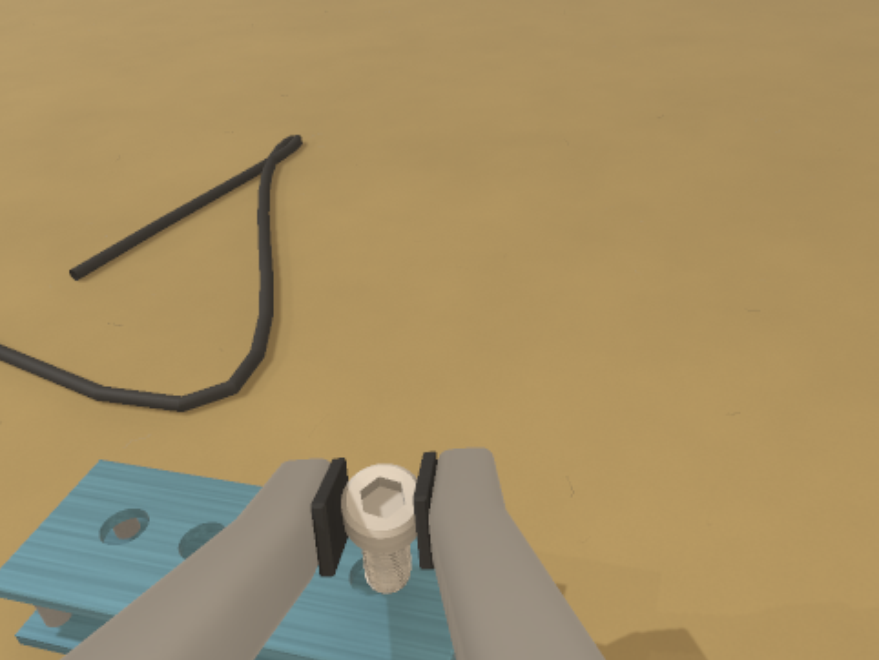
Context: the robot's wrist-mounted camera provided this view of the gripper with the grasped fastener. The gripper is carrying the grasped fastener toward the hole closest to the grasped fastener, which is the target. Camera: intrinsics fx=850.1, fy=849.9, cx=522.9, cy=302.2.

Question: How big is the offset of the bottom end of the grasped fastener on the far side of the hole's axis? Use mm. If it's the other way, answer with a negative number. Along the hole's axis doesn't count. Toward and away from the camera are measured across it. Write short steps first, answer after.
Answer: Tip at [388, 572], hole at [374, 573]
Gap along the axis ≈ 2.2 mm
Pushed straight in, it lands at [389, 580]
Its miss has a component of 11.3 px nearer to the camera
Scale that way ≈ 4.54 px/mm
Offset = 11.3 / 4.54 = 2.5 mm
Answer: -2.5
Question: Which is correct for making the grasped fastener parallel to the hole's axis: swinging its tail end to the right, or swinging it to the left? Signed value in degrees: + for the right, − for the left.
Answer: -3
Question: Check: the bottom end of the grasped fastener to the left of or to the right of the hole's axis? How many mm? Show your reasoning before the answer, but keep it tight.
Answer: Tip at [388, 572], hole at [374, 573]
Gap along the axis ≈ 2.2 mm
Pushed straight in, it lands at [389, 580]
Its miss has a component of 13.1 px to the right
Scale that way ≈ 5.84 px/mm
Offset = 13.1 / 5.84 = 2.2 mm
Answer: 2.2 mm right
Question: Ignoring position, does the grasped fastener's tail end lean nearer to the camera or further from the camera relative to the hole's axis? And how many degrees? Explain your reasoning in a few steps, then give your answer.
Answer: Tip at [388, 572]
20 mm back along its center line: [384, 519]
If it were straight, that would be at [370, 492]
The difference has a component of 26.2 px nearer to the camera
At about 4.63 px/mm, that's 26.2 / 4.63 = 5.7 mm
Its tail end leans asin(5.7 / 20) = 17° that way, so its tip points further from the camera
Answer: 17° nearer
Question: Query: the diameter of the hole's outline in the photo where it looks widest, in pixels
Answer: 53
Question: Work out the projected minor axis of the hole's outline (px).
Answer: 40
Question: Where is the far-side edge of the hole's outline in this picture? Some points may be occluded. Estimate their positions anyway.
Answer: [370, 553]
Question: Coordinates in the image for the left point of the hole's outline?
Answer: [349, 580]
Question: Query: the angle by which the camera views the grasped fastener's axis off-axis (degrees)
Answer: 23
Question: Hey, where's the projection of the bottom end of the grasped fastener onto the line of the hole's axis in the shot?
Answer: [373, 565]
